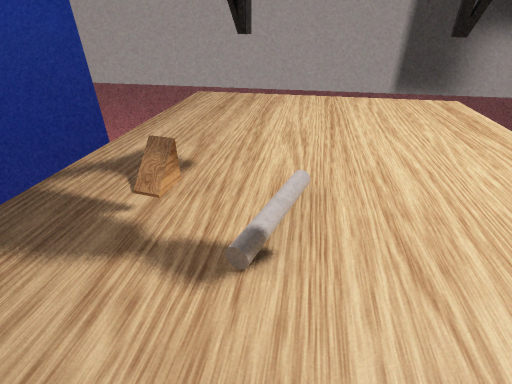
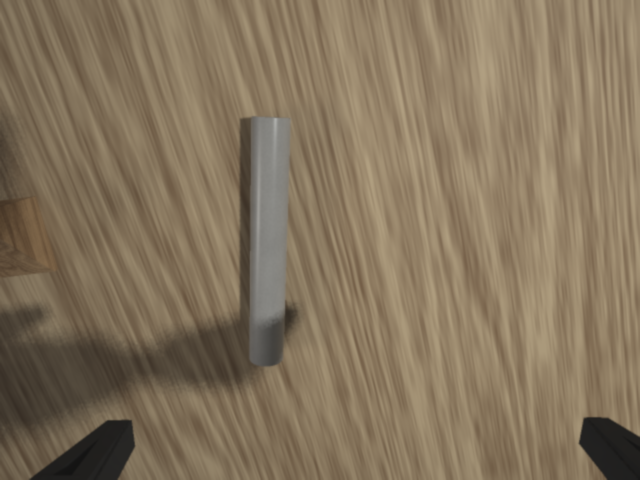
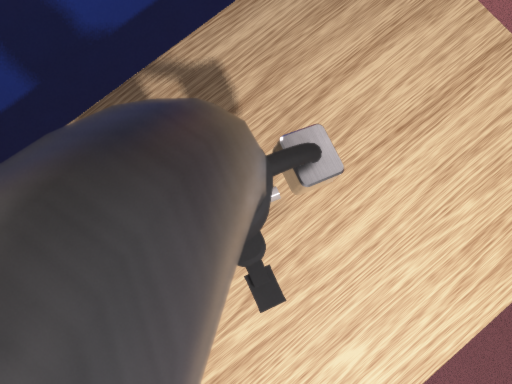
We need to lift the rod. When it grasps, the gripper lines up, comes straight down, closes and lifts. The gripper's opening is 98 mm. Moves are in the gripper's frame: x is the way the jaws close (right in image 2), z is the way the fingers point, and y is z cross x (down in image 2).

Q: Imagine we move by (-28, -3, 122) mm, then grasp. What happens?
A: It's held firmly, and lifts cleanly.
